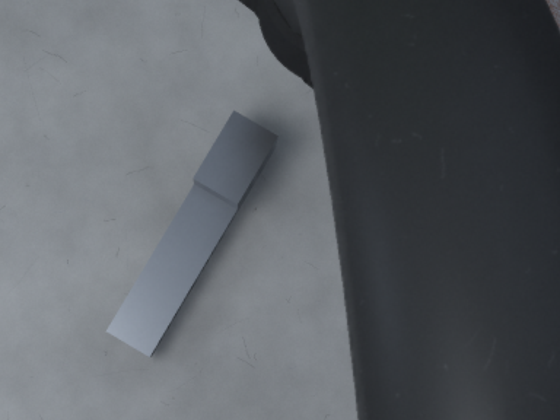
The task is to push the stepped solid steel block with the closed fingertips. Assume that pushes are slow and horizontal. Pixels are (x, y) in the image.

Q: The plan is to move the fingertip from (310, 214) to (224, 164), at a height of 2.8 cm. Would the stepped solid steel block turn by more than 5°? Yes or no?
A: Yes
